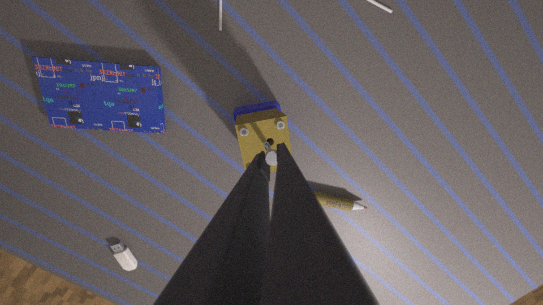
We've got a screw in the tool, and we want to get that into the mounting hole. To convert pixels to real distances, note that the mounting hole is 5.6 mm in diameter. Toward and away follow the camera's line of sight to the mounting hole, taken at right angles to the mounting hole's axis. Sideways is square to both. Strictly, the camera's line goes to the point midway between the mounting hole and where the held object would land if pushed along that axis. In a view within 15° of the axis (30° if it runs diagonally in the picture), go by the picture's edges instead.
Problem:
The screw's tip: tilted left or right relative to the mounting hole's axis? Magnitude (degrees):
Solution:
2° left
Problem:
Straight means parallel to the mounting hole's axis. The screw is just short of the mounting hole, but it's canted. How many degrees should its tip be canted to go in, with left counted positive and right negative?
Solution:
-2°
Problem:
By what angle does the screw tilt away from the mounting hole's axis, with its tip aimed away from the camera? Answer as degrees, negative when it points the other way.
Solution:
1
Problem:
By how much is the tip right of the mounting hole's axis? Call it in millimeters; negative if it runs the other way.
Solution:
-3.3
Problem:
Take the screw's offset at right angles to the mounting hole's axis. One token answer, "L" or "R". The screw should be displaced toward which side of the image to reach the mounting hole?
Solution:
R
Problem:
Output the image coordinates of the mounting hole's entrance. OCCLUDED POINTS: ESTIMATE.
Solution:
(270, 141)
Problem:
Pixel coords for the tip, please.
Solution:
(266, 143)
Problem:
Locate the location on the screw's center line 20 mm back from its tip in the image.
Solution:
(270, 151)
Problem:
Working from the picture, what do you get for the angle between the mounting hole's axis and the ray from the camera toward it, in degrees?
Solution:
17
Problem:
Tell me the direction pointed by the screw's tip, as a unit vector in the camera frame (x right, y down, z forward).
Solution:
[-0.15, -0.29, 0.94]
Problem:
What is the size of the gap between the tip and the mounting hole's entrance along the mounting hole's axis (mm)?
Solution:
1.4
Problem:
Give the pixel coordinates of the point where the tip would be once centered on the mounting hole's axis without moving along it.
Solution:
(270, 142)
